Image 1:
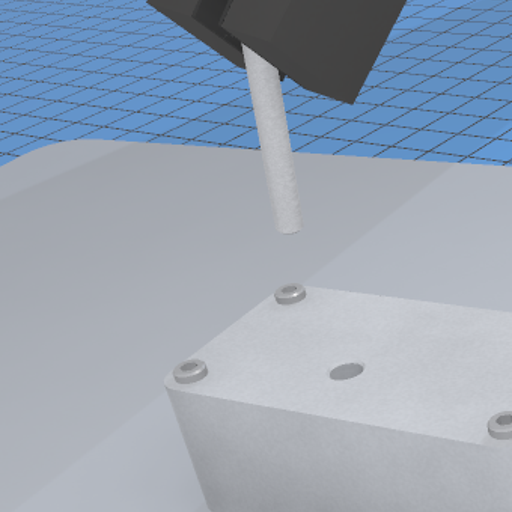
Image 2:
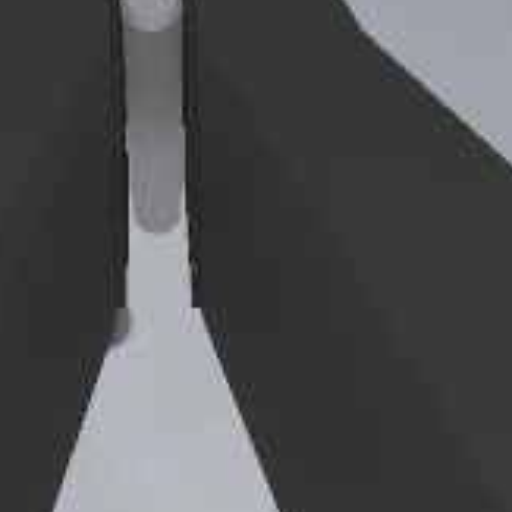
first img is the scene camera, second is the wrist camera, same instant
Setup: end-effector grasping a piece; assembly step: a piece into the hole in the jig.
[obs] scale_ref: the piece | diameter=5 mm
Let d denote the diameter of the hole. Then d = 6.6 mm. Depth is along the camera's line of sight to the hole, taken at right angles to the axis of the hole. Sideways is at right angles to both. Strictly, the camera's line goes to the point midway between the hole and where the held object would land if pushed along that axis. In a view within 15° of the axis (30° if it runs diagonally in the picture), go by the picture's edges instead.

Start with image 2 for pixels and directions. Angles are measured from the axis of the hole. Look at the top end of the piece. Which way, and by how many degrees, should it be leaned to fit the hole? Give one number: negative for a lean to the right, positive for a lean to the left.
-10°
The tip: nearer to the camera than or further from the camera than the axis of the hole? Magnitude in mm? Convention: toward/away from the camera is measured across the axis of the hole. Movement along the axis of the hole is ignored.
Further, 3 mm
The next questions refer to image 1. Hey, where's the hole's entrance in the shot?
(345, 369)
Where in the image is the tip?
(290, 228)
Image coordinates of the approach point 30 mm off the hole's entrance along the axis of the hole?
(309, 228)
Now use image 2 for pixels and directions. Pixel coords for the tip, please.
(157, 213)
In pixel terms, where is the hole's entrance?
(103, 319)
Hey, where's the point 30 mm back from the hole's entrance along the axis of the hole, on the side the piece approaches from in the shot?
(142, 244)
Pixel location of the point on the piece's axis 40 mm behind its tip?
(153, 44)
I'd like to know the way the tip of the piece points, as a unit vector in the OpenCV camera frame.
[0.02, 0.51, 0.86]
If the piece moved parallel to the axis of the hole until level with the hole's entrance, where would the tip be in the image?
(116, 294)
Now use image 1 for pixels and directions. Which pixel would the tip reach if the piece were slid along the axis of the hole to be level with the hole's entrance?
(329, 375)
